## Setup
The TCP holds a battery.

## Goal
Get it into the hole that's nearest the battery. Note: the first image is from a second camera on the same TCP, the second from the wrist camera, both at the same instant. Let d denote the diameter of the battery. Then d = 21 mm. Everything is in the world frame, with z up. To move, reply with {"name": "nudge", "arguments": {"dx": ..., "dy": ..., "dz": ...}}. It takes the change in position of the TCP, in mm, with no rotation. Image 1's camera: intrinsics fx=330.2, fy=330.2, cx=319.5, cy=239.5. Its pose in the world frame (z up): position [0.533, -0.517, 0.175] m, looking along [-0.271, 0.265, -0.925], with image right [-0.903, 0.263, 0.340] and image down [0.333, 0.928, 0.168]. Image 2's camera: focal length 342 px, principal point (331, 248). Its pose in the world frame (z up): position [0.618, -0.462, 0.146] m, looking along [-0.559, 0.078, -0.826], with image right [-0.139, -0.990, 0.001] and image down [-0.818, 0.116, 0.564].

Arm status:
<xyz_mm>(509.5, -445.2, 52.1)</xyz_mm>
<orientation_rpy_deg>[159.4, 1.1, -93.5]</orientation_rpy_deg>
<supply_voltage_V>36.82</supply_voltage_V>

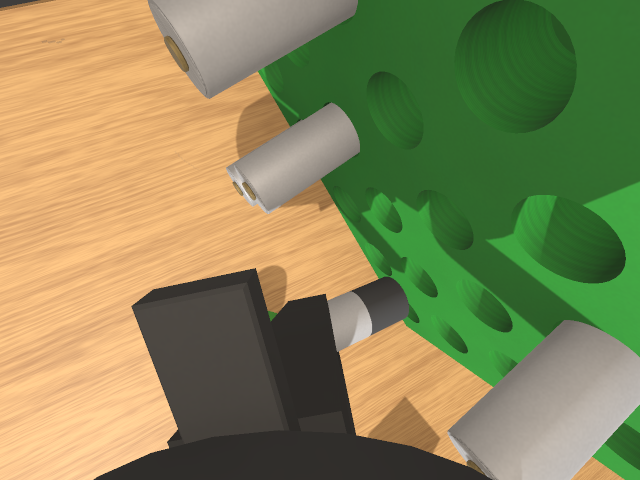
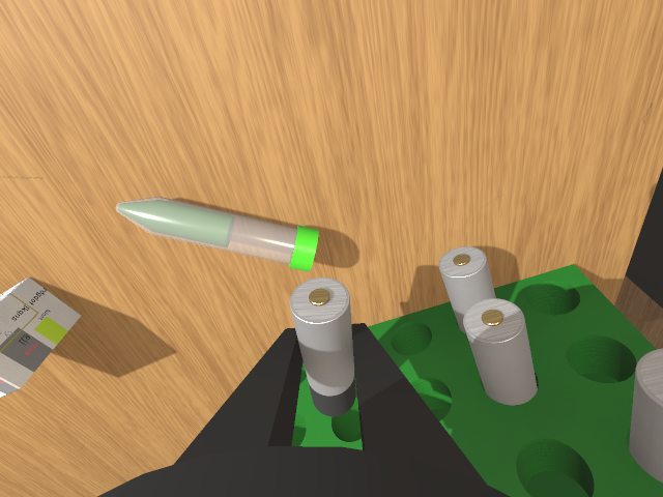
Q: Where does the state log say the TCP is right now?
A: (509.5, -445.2, 52.1)
